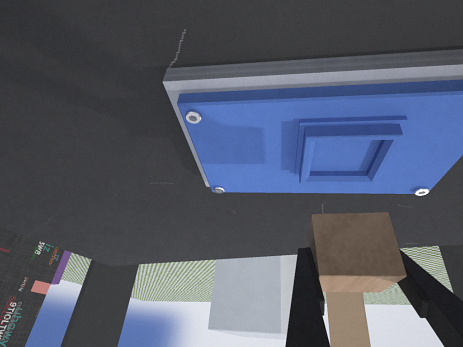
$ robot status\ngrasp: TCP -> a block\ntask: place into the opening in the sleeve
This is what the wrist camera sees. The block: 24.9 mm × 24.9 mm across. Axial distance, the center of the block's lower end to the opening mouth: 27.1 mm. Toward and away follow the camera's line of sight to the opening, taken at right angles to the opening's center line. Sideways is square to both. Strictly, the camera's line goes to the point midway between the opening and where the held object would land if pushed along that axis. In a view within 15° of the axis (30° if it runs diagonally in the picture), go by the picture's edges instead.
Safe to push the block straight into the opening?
Not yet. Tilt the block's tail end 3° to the left, pivoting on its leading end. Shift the block 4.0 mm to the right and 2.1 mm toward the viewer. Then slide it straight in.
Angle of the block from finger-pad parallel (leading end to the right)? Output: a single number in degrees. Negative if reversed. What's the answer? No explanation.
0
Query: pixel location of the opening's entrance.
(343, 163)
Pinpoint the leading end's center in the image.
(342, 226)
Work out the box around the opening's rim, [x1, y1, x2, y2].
[309, 143, 386, 179]
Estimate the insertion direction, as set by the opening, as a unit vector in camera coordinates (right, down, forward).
[0.09, -0.84, 0.53]
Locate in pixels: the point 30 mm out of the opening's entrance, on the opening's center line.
(354, 231)
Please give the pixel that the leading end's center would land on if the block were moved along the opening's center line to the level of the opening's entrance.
(334, 167)
